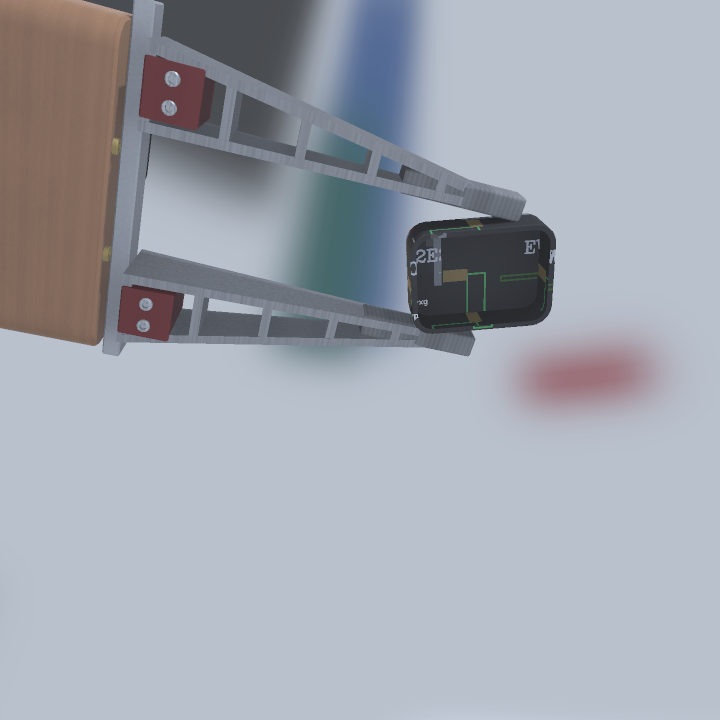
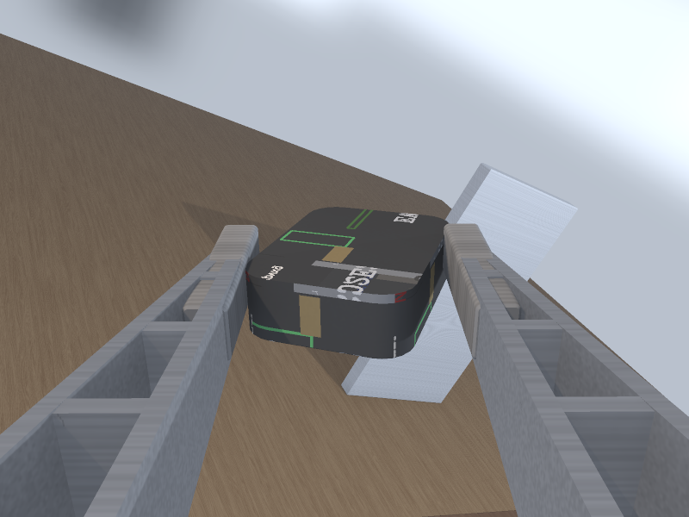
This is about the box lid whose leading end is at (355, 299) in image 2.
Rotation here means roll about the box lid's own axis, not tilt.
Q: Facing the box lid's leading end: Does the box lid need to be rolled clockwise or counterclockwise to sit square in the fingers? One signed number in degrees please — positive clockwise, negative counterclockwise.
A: +18.5
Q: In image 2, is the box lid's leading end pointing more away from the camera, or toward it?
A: Away
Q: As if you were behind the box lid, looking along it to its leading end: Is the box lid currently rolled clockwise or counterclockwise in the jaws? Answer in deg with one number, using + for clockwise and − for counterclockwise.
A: +18.5
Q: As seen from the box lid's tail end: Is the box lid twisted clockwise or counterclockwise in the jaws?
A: Clockwise
